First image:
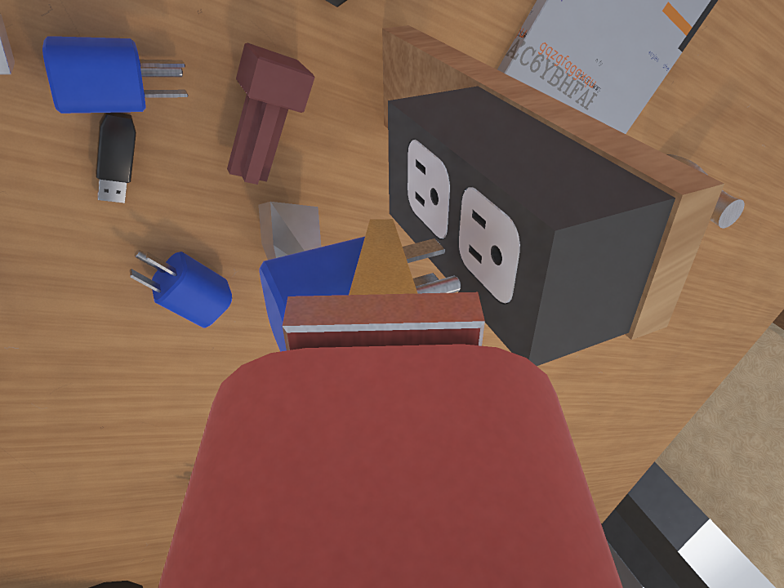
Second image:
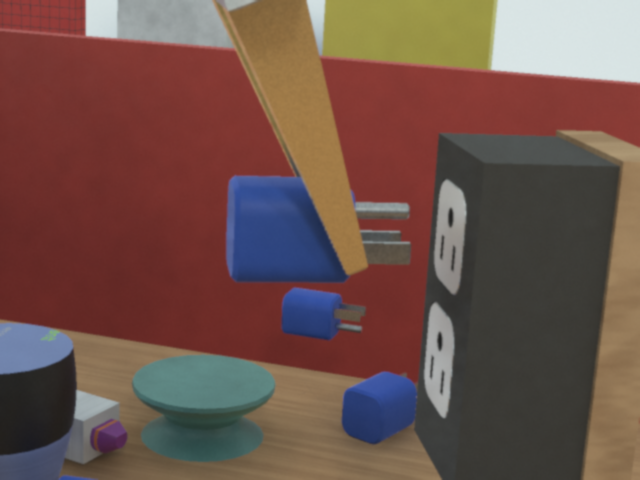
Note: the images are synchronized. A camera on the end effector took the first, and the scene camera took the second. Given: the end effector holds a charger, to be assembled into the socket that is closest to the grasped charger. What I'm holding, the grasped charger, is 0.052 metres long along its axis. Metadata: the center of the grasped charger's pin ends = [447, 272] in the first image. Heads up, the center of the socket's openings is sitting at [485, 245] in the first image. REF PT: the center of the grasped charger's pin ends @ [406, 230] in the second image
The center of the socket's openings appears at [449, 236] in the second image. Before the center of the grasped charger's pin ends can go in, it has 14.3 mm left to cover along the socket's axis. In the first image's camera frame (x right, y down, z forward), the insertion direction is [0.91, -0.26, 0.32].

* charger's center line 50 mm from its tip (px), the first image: [282, 318]
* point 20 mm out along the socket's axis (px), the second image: [384, 235]
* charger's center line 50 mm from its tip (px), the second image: [237, 228]
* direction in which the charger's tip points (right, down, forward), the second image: [0.99, 0.01, 0.16]
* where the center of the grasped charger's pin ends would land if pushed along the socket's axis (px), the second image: [453, 231]
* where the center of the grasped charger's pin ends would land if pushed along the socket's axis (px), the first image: [489, 260]
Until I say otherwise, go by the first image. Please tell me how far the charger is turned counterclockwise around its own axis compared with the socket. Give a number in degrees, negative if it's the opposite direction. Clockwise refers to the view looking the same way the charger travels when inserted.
0
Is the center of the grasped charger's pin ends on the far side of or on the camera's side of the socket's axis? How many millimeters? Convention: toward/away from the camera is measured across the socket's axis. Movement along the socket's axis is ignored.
far side, 0.5 mm
